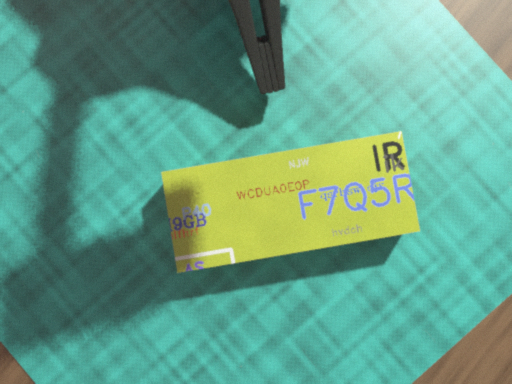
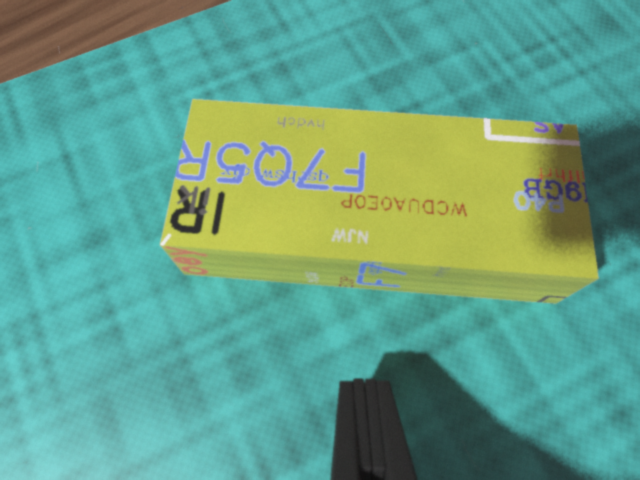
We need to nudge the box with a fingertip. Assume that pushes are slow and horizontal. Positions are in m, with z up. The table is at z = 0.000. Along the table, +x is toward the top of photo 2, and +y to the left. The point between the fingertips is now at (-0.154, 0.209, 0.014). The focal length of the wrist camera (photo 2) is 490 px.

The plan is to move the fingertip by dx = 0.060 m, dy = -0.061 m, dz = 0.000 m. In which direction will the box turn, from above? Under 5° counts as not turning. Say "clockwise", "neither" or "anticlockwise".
anticlockwise
